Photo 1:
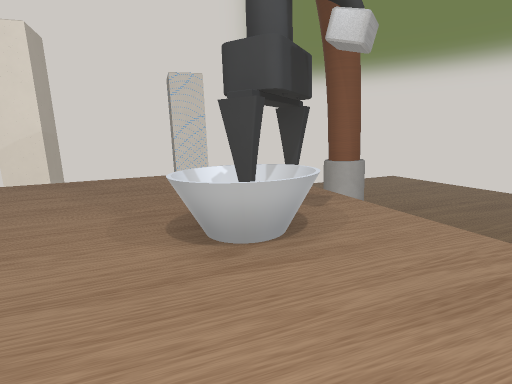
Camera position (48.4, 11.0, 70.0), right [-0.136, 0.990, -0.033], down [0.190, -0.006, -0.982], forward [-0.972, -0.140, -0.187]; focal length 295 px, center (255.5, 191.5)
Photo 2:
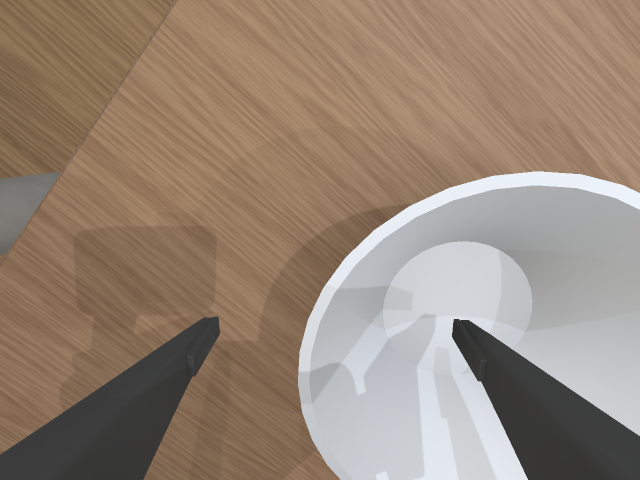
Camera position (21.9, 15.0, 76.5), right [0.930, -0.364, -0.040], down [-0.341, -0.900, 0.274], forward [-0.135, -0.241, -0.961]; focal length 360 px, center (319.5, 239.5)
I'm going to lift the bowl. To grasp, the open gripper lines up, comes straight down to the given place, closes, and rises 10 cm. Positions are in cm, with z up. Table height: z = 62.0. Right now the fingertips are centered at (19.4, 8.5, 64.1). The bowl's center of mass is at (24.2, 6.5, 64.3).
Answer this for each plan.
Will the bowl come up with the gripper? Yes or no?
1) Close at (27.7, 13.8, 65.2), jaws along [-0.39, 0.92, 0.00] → No
